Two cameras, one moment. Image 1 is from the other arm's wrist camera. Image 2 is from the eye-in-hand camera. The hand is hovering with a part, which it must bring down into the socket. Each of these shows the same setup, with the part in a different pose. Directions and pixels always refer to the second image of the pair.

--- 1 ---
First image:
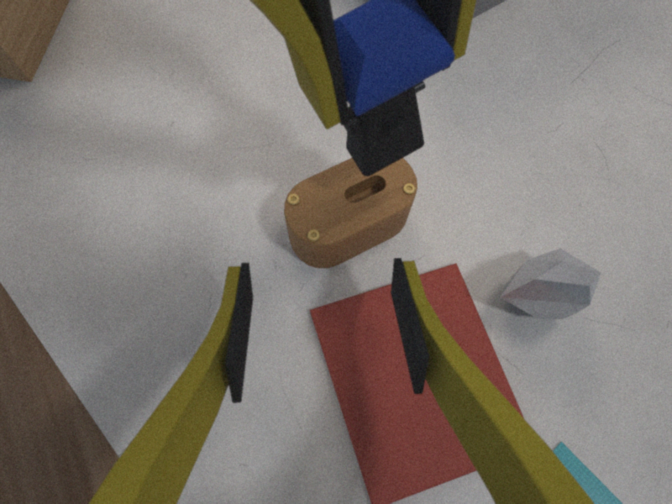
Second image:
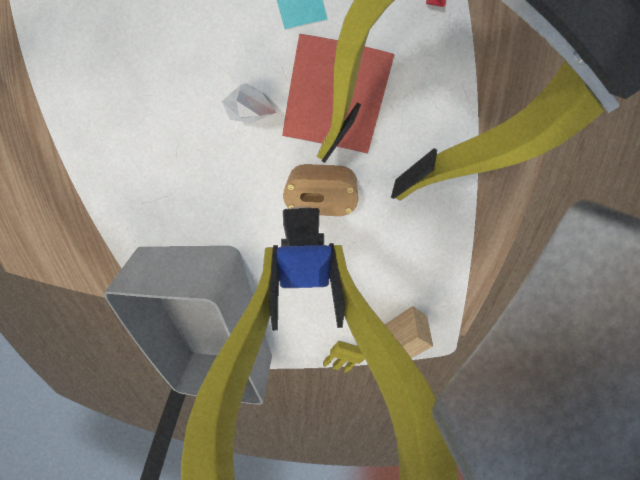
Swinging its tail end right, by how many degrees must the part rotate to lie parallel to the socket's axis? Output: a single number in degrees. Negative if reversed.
-8
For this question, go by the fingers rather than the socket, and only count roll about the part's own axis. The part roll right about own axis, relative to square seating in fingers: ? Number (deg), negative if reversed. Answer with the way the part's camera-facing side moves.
0
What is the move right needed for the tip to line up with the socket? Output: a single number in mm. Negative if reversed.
5.0
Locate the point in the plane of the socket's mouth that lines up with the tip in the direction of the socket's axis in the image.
(304, 195)
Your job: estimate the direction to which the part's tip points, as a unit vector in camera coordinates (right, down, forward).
[-0.07, -0.58, 0.81]
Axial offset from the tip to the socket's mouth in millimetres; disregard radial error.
18.0 mm

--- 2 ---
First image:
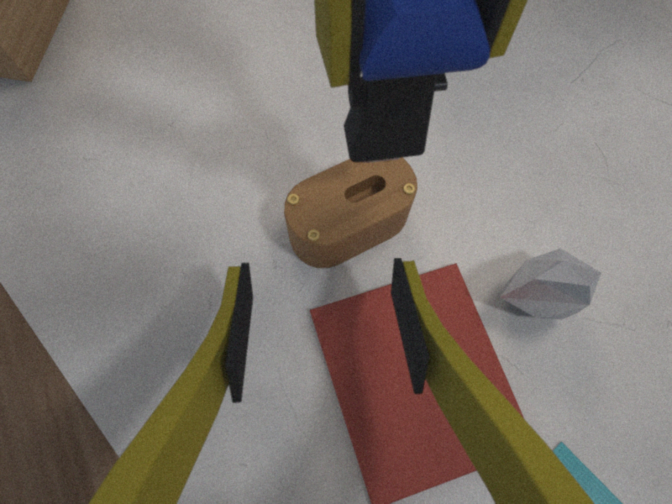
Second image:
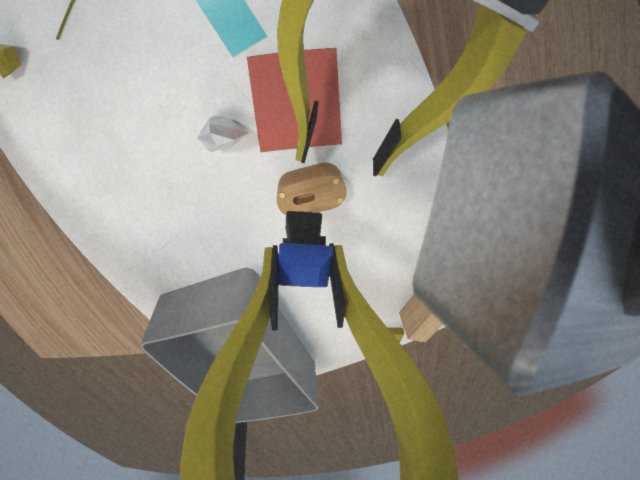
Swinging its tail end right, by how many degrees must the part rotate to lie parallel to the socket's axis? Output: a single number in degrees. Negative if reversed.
1
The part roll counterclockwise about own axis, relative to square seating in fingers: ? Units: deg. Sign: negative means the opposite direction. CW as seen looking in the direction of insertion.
-5
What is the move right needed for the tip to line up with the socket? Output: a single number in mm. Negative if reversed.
0.8
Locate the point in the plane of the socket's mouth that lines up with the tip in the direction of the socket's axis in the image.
(302, 193)
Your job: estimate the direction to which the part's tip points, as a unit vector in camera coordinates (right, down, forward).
[-0.04, -0.52, 0.85]
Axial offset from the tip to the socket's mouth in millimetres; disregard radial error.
28.6 mm

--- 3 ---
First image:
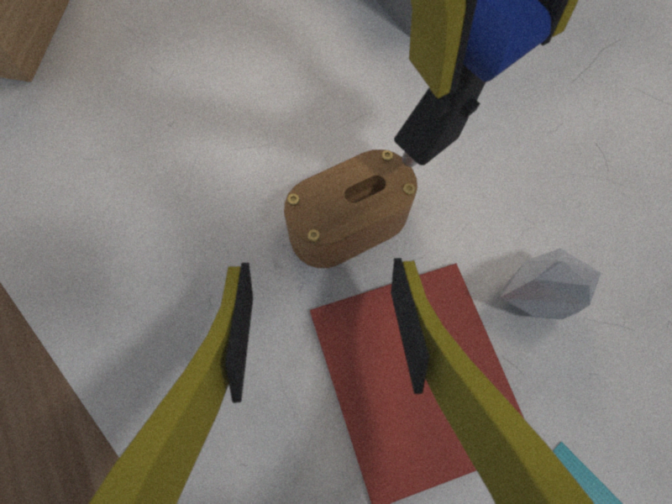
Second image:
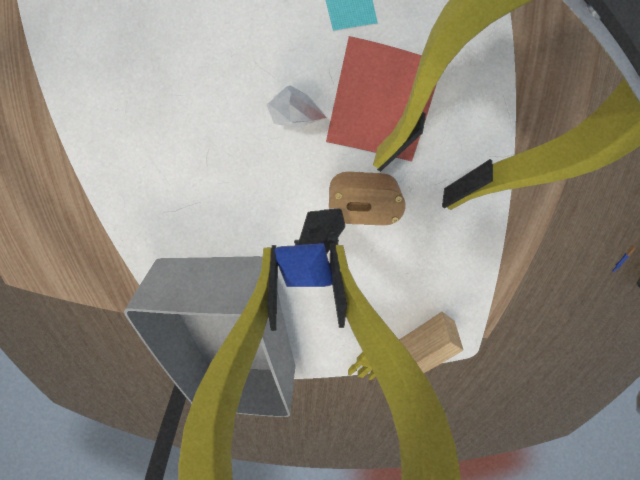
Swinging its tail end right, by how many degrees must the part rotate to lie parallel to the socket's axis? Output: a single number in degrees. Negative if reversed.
12
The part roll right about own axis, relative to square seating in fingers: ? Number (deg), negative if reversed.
-16
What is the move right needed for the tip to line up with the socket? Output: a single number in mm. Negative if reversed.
17.2
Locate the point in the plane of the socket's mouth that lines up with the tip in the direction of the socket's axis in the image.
(330, 203)
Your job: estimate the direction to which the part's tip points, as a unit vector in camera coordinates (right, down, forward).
[0.27, -0.55, 0.79]
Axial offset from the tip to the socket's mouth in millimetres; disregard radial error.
10.6 mm

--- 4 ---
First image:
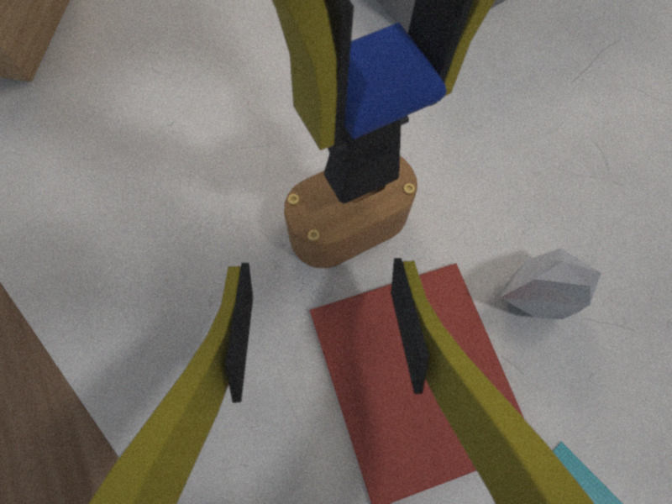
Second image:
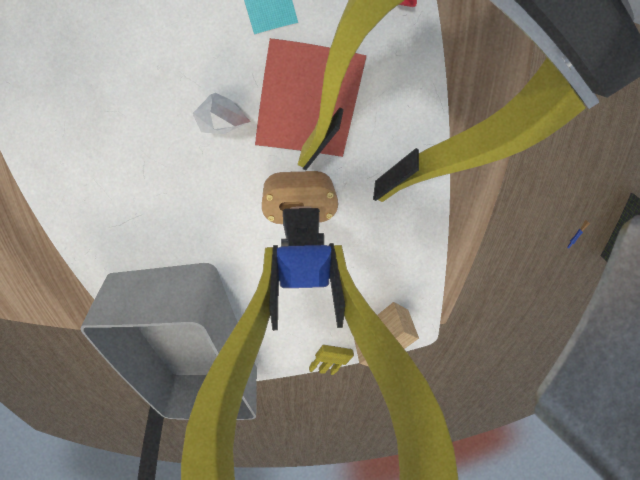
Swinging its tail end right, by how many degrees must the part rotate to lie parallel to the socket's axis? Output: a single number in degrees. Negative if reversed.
1
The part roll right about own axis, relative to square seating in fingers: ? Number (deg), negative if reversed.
0
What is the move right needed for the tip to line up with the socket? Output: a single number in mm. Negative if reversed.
-5.2
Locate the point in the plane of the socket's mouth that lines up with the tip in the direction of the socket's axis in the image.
(299, 200)
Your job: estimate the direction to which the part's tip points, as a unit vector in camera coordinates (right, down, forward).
[-0.07, -0.58, 0.81]
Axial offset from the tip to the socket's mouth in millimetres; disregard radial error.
11.1 mm

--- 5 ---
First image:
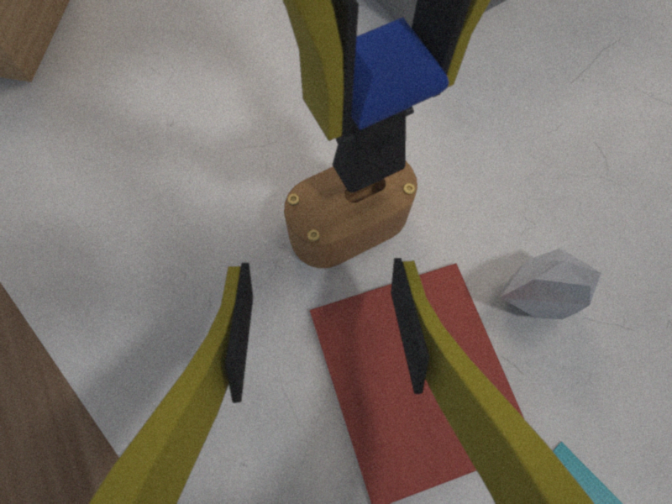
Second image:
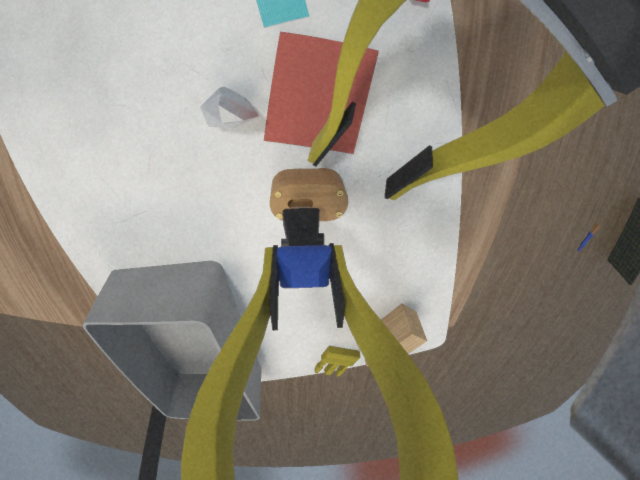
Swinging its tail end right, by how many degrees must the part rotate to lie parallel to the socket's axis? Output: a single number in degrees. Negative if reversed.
0
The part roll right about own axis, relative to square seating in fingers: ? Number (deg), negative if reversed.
0
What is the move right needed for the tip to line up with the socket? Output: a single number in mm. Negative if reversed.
0.0
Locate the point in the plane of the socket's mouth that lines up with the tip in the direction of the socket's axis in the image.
(300, 203)
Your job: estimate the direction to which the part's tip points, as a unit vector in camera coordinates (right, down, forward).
[-0.07, -0.58, 0.81]
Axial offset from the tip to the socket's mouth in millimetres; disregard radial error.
7.4 mm
